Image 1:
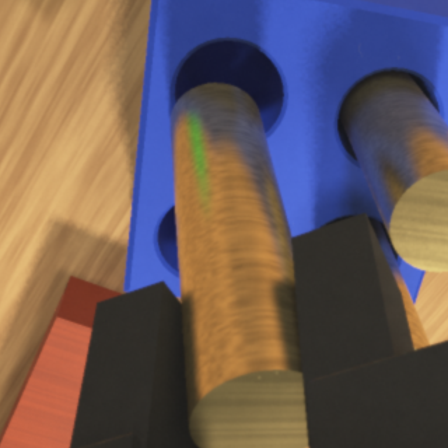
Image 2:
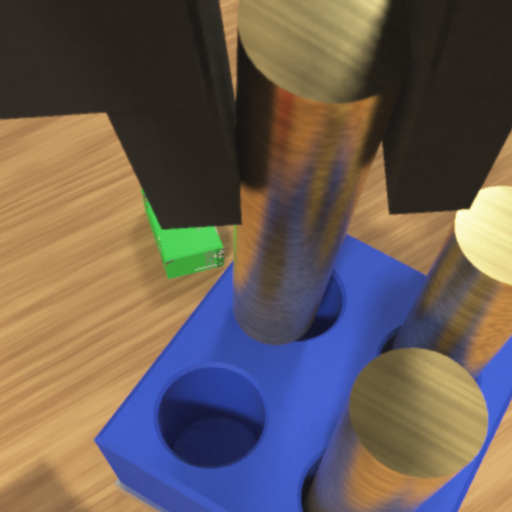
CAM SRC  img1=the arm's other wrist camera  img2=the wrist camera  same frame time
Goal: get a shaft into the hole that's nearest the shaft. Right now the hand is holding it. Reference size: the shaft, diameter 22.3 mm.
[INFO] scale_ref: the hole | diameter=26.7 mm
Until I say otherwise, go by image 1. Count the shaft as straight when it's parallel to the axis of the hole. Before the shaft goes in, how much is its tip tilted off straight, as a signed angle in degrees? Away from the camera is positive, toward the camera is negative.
-9°
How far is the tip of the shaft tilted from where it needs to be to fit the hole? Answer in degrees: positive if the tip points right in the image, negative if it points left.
-5°
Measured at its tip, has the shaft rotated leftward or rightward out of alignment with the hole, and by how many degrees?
Leftward, 5°
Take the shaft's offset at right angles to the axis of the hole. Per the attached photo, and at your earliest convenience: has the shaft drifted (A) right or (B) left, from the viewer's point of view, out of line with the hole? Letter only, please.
B
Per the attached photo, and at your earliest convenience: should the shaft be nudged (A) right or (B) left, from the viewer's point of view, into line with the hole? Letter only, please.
A
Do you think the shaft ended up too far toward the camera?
No
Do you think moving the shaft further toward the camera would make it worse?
No
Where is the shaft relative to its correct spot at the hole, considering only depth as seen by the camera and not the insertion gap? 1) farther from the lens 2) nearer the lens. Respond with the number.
1
